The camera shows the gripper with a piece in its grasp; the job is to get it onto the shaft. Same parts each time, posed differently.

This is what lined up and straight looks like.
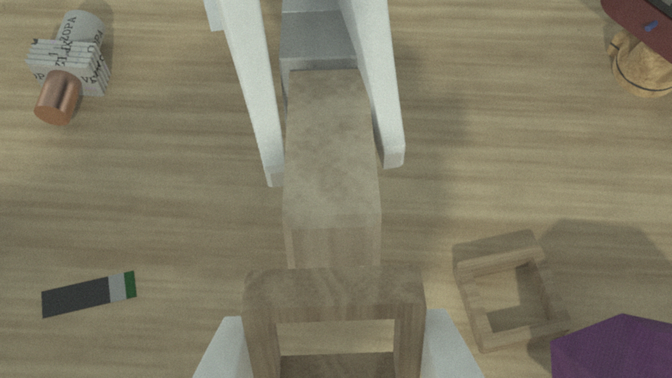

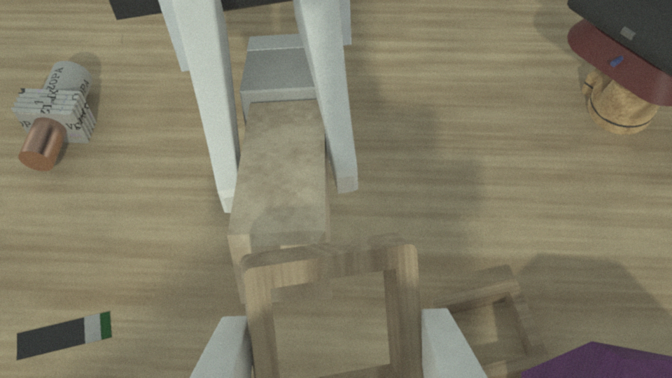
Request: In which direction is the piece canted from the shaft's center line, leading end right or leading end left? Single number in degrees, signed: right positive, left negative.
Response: -11

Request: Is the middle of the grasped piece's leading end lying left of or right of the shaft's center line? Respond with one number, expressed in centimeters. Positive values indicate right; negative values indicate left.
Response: 1.09

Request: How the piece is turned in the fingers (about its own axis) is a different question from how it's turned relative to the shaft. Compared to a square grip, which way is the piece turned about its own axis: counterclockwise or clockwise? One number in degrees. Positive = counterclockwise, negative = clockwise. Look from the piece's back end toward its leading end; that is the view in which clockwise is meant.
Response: 3

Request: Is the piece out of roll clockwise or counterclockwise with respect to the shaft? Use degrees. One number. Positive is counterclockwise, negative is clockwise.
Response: -1
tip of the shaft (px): [280, 274]
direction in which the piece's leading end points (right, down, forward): [-0.22, -0.19, 0.96]

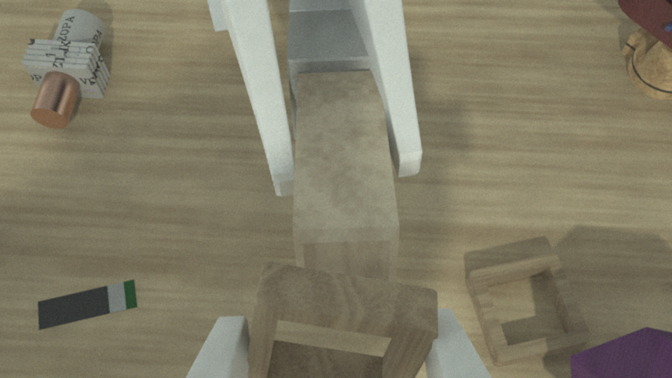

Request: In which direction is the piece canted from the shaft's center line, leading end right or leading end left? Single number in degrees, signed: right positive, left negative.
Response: 6

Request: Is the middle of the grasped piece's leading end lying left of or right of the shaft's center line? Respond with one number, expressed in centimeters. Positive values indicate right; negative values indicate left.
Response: -0.25

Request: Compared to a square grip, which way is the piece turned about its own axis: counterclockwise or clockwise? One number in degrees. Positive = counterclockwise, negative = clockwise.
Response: -11

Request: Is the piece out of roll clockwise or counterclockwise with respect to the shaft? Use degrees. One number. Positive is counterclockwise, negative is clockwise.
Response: -11
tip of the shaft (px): [347, 270]
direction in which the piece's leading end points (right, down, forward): [0.08, -0.74, 0.67]

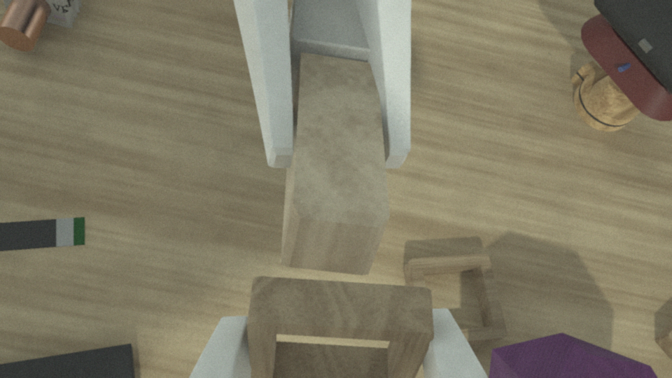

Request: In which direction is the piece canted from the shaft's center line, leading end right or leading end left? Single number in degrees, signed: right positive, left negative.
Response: 2

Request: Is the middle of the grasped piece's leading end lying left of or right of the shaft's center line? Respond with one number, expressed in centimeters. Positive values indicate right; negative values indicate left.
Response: 0.06

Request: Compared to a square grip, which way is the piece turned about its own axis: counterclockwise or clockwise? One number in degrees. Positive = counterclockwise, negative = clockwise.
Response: -6

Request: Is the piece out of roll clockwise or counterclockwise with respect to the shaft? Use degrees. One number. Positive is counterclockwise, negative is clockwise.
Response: 6
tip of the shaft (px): [333, 248]
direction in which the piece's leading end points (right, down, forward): [0.03, -0.80, 0.60]

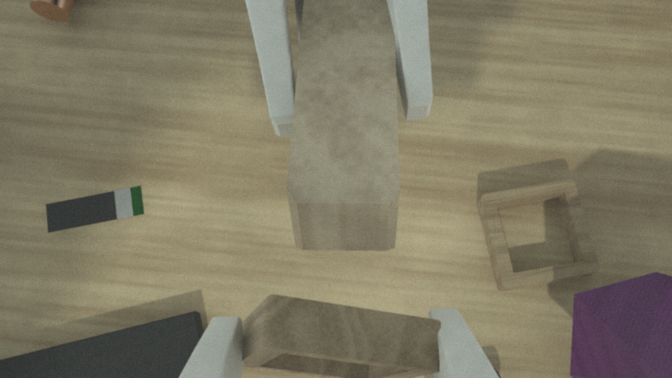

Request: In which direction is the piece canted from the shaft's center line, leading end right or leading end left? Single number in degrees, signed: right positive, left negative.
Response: 3

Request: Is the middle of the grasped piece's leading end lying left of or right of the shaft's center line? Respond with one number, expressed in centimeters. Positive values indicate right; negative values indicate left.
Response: -0.14

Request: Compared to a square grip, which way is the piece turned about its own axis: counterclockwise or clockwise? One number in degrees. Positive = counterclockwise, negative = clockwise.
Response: -17

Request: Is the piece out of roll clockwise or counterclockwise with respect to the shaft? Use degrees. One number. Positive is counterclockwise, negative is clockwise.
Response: -19
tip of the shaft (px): [343, 228]
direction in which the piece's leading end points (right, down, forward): [0.09, -0.92, 0.37]

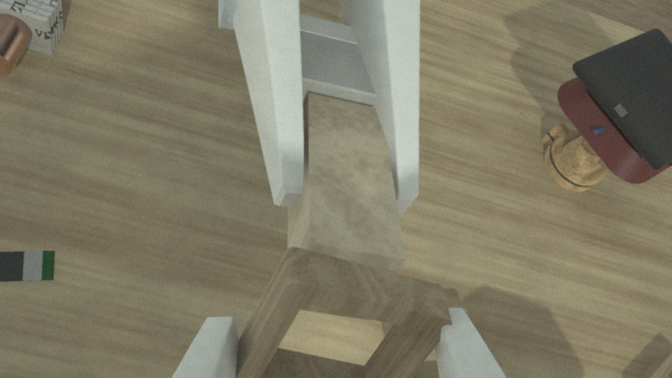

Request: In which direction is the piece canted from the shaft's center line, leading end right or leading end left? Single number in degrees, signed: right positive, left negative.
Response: -2

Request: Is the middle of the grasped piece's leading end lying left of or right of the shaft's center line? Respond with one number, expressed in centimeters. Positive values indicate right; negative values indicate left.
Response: -0.23

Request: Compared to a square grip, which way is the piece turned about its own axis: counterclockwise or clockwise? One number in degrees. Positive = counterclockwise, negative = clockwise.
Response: -25

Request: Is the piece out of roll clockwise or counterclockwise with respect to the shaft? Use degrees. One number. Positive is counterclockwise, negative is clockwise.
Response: -7
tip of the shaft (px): [344, 290]
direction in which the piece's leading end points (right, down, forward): [-0.07, -0.63, 0.78]

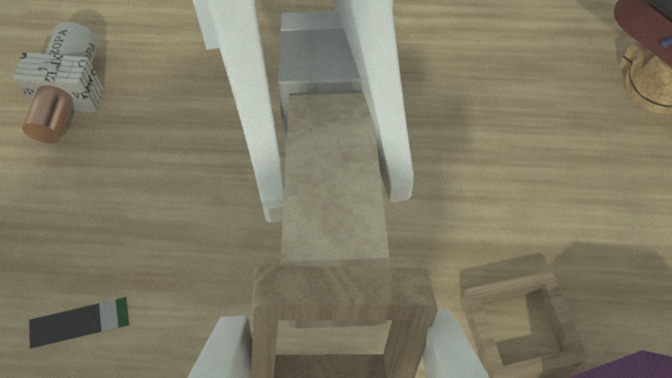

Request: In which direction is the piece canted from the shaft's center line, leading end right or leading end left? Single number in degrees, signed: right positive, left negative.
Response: -3

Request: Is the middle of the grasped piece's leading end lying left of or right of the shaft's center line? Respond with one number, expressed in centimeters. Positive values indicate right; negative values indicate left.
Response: -0.07

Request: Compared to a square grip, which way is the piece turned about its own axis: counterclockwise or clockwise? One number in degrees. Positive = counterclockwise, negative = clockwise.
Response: -8

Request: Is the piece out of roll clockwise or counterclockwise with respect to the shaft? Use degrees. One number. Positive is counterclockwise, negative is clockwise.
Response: -8
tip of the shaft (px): [336, 301]
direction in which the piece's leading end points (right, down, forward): [-0.08, -0.67, 0.74]

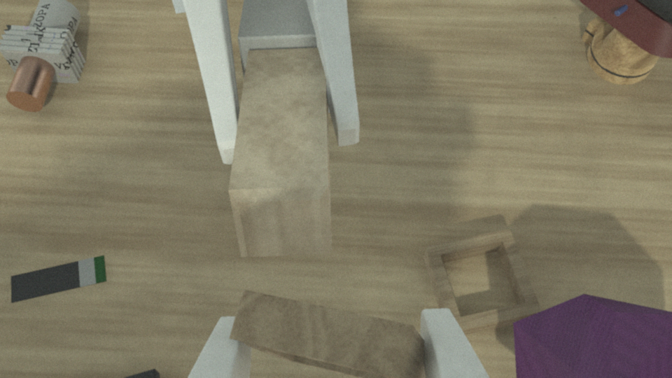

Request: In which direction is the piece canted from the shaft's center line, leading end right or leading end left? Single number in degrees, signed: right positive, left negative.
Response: 14

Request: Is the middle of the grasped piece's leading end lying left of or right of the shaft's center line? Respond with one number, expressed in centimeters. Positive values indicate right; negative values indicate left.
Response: 1.35

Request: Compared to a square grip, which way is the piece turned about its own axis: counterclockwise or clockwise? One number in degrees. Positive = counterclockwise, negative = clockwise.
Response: 13

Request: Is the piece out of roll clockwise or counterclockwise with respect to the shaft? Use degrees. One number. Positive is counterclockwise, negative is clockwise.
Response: 8
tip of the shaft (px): [282, 229]
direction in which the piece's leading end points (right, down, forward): [0.23, -0.92, 0.30]
